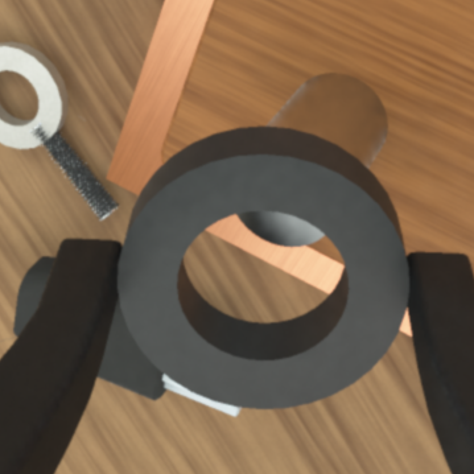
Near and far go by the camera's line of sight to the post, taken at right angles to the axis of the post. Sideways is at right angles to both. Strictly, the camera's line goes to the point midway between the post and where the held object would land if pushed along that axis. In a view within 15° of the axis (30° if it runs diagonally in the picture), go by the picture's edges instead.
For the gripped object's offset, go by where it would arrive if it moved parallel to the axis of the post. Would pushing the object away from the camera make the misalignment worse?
Yes
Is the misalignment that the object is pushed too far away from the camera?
Yes
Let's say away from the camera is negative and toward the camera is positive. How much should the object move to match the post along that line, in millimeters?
+3.9 mm
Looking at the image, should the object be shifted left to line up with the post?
Yes
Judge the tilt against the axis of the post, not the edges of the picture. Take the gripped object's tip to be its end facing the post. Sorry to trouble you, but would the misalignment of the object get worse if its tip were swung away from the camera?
Yes
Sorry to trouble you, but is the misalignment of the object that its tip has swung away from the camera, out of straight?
Yes
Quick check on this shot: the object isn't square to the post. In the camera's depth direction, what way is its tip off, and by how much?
Away from the camera, 10°
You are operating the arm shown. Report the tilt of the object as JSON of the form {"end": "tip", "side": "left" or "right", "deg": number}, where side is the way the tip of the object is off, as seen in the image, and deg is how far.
{"end": "tip", "side": "left", "deg": 15}
